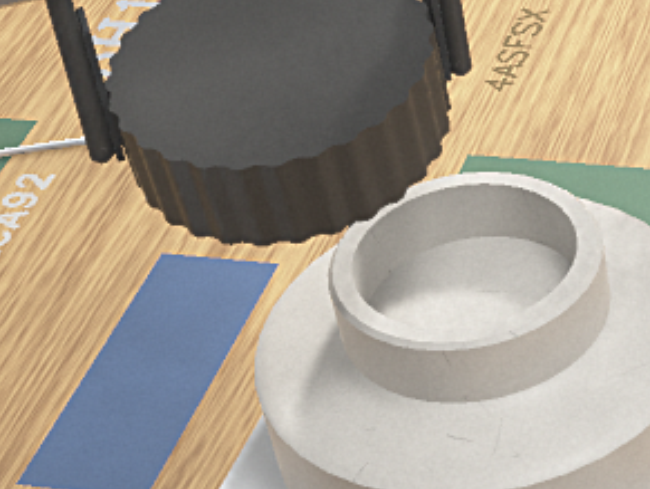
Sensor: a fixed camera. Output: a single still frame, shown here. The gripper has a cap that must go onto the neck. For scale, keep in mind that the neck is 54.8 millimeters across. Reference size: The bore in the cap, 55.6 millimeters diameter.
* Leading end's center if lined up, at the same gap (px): (437, 119)
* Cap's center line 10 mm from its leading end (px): (280, 92)
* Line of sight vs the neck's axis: 52 degrees
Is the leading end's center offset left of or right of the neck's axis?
Left
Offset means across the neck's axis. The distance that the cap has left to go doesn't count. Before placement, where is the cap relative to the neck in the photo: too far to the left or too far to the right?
It's too far to the left.
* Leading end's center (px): (292, 132)
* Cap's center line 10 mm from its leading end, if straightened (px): (281, 89)
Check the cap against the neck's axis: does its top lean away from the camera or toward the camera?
Toward
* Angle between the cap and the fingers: 11 degrees
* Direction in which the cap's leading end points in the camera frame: [0.09, 0.67, 0.74]
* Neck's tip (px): (464, 253)
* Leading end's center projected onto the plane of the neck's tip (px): (326, 265)
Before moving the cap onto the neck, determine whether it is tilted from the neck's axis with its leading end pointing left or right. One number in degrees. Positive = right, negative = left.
1
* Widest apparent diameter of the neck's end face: 267 px
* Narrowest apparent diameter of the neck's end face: 165 px
